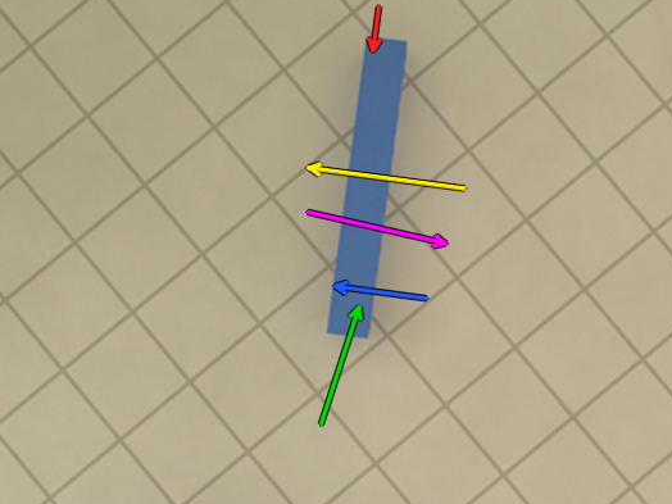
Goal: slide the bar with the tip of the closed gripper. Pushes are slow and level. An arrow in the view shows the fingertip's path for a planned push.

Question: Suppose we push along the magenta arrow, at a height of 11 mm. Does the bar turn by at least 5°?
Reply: Yes.

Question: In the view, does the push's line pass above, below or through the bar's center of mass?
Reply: Below it

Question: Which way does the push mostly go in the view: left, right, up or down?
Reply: right

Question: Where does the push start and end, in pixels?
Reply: From [308, 212] to [445, 243]
